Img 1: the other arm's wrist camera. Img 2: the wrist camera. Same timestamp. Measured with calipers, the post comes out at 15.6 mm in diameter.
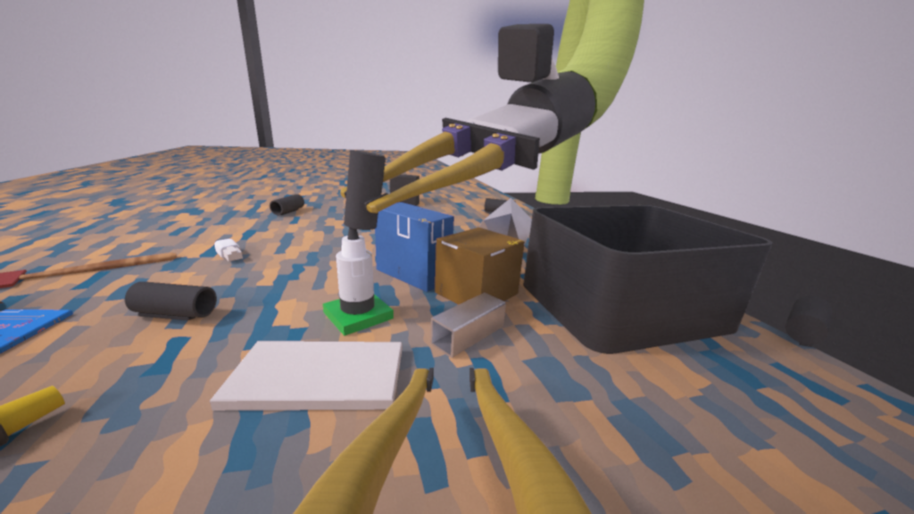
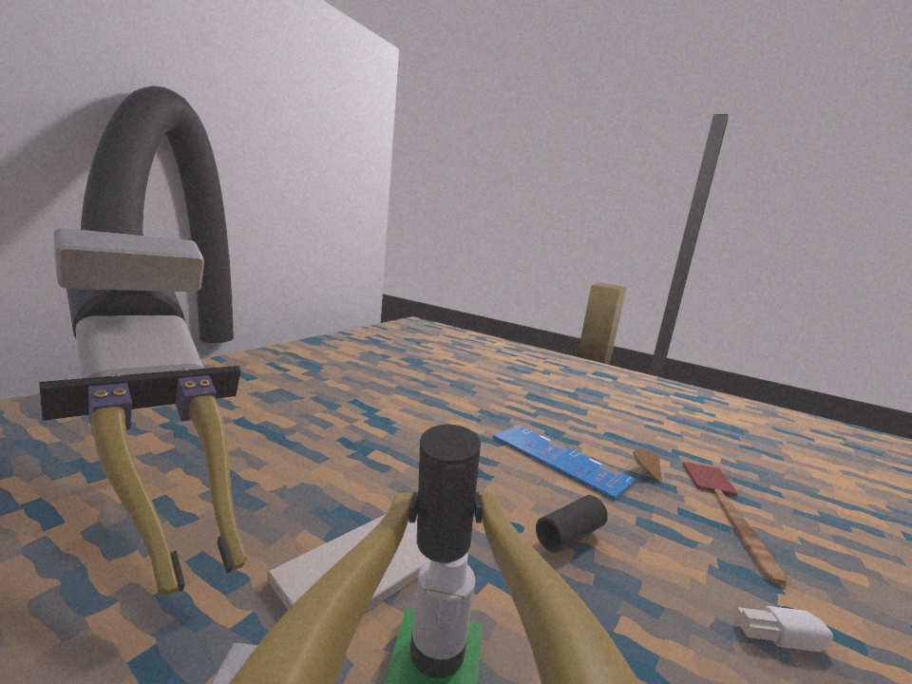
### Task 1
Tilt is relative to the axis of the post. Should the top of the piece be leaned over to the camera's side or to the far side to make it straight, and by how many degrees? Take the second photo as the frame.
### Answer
To the far side, 8 degrees.

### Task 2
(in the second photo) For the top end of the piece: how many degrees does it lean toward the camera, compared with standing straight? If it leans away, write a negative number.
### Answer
+8°

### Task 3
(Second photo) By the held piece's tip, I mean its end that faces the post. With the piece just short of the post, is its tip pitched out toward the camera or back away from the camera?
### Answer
Back away from the camera

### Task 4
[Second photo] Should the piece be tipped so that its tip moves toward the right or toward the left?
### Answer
Its tip should move toward the left.

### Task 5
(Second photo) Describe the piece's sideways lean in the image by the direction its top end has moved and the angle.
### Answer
Left, 2°

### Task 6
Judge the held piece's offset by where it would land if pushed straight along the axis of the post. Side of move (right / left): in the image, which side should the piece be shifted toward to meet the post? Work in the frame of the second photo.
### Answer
Right

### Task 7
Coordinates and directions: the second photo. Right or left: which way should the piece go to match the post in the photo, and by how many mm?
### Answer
Right, 3.1 mm

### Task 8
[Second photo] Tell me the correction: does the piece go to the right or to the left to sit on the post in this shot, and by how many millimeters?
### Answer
To the right, 3.1 millimeters

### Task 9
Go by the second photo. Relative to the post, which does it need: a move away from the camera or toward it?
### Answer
away

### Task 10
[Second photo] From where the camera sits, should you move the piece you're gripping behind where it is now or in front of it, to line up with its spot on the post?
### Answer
Behind

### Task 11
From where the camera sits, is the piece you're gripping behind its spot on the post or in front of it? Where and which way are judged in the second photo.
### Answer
In front
